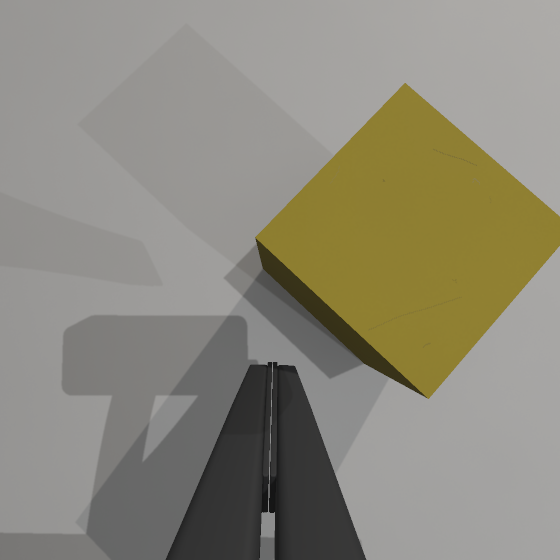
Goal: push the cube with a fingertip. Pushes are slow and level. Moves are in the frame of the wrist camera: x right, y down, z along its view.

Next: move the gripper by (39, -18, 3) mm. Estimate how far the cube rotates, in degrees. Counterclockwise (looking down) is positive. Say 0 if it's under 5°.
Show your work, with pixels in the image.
The push goes from (272, 378) to (403, 315).
In the image, it goes mostly right.
The center of mass is at (380, 253). Projected to the push's height, it's at (393, 245).
The push's line passes below the center of mass.
Pushing right, below the center of mass, turns it counterclockwise.
Answer: 25

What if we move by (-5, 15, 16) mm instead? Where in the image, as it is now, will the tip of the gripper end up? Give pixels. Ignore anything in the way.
(258, 407)

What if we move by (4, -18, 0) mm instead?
(286, 314)
